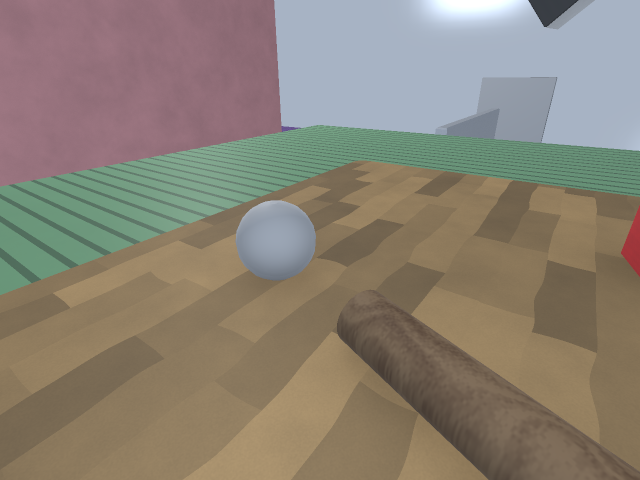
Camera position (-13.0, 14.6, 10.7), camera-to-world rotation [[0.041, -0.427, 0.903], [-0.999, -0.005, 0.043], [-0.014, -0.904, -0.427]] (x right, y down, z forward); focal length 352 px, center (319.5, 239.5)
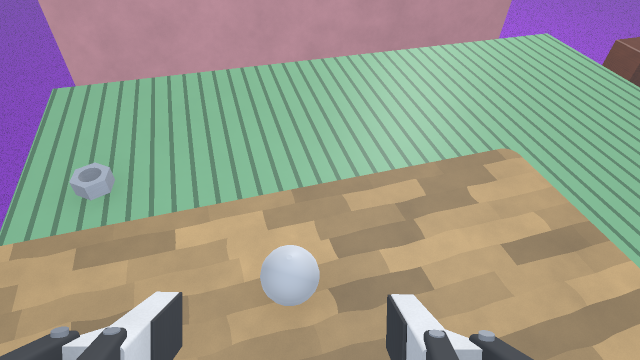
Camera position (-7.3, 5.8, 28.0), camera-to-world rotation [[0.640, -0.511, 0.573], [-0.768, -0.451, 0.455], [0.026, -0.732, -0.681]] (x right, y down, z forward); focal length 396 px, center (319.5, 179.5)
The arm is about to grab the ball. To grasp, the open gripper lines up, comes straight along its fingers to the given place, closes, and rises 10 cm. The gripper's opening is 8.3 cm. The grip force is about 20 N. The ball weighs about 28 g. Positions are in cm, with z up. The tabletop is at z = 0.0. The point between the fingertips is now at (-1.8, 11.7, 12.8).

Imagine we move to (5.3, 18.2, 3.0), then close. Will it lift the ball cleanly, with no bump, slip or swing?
Yes.
